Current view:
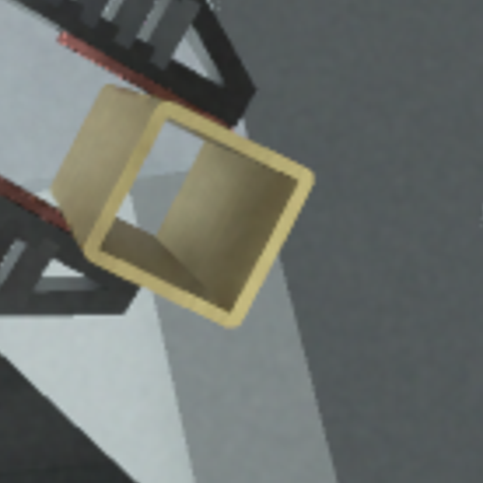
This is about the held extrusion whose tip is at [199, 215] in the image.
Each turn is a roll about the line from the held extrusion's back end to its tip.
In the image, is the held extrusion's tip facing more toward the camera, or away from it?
Toward

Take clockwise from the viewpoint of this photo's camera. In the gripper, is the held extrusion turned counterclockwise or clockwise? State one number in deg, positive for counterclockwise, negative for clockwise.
3
